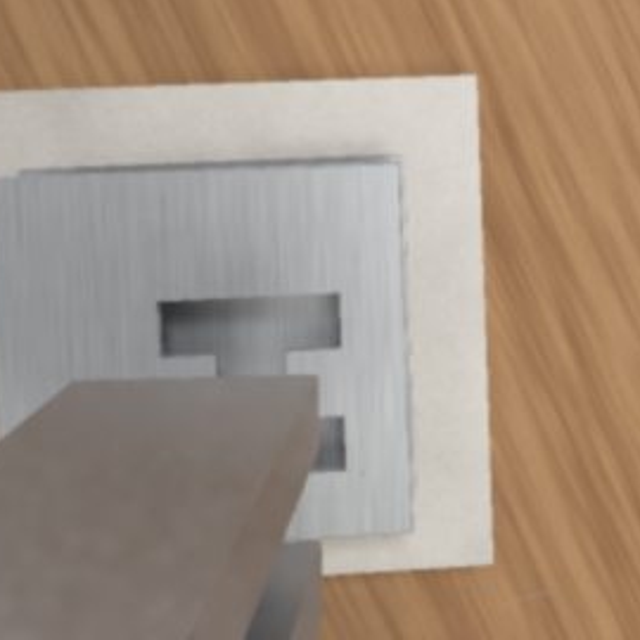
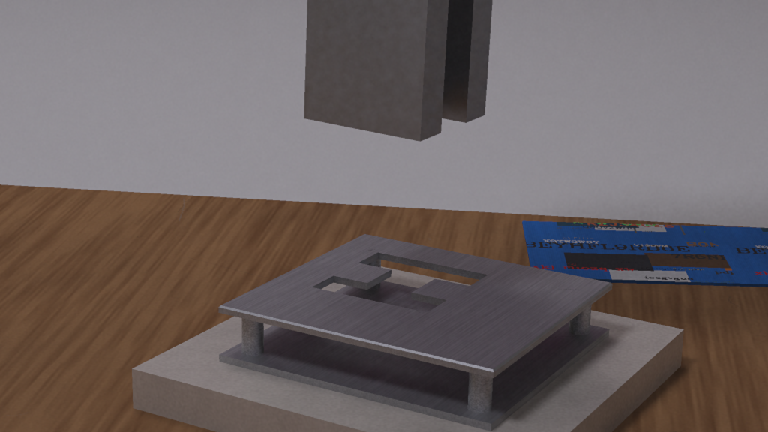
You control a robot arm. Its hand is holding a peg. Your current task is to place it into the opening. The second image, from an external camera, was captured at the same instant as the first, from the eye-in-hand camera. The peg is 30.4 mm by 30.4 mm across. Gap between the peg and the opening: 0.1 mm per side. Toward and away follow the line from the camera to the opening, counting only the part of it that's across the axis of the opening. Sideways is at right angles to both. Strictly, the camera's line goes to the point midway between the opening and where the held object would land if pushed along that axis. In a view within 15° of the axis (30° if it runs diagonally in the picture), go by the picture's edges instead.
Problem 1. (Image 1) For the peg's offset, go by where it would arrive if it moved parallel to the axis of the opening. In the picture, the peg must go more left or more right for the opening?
More left
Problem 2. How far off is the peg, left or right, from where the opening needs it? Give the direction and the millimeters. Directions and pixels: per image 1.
1.4 mm right
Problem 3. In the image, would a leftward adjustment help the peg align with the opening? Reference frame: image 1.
Yes
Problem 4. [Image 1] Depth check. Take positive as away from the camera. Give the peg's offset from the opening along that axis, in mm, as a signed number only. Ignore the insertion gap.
-1.7
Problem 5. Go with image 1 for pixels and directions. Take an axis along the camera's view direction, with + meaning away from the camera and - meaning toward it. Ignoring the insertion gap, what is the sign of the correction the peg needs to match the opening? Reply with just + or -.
+
